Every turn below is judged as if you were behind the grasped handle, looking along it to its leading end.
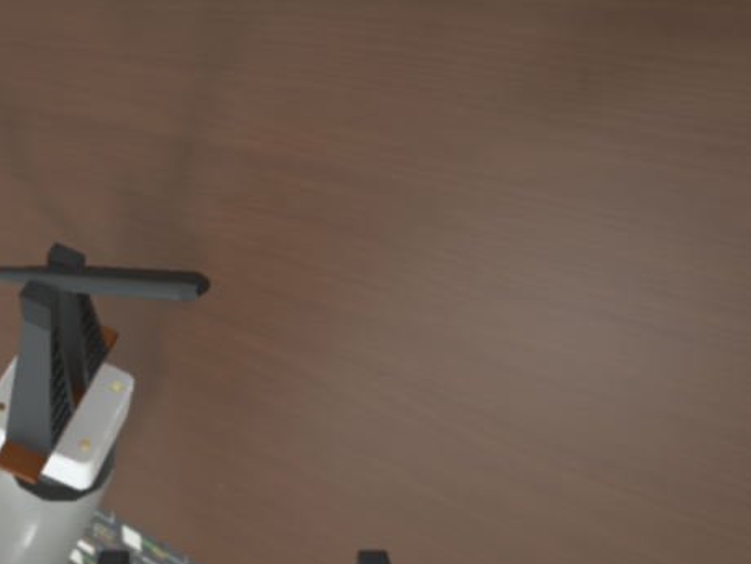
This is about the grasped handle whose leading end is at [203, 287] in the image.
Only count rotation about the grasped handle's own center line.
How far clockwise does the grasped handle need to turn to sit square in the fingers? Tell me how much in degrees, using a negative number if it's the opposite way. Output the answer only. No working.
26
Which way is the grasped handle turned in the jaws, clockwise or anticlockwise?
anticlockwise
